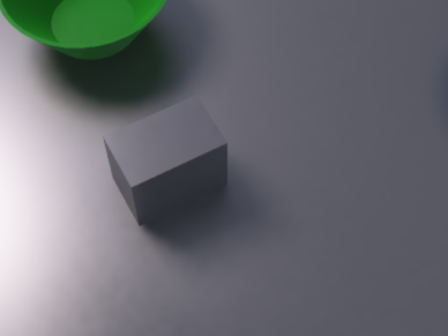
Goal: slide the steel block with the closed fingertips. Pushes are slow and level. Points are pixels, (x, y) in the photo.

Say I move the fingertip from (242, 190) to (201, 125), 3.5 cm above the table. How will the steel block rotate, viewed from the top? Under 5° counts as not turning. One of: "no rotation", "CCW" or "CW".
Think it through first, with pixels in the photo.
In the photo, it goes mostly up.
The center of mass is at (167, 161).
The push's line passes right of the center of mass.
Pushing up, right of the center of mass, turns it counterclockwise.
Answer: CCW
